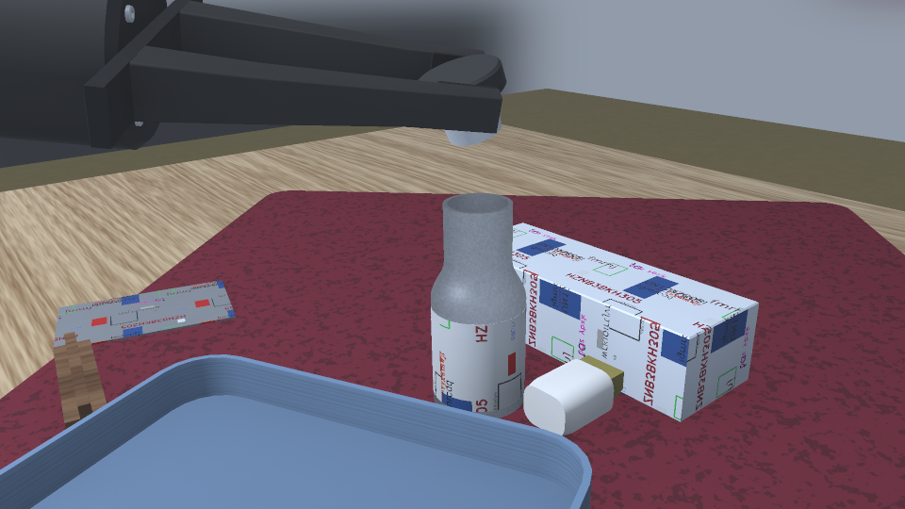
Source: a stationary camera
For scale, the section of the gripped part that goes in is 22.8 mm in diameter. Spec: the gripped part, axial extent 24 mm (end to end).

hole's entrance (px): (477, 202)
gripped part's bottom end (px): (475, 132)
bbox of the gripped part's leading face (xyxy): [449, 119, 501, 145]
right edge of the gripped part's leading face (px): (501, 125)
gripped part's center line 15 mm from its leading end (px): (463, 95)
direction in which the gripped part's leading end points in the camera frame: [0.29, 0.80, 0.52]
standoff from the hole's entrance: 27.4 mm
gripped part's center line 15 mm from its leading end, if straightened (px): (475, 91)
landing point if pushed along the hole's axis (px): (475, 204)
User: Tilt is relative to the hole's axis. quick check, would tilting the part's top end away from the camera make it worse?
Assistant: no
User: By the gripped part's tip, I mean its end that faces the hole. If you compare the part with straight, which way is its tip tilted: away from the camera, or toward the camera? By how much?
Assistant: Away from the camera, 12 degrees
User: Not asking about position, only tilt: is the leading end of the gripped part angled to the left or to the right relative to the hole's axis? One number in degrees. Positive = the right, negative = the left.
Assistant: 16
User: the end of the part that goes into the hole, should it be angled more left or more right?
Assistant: left
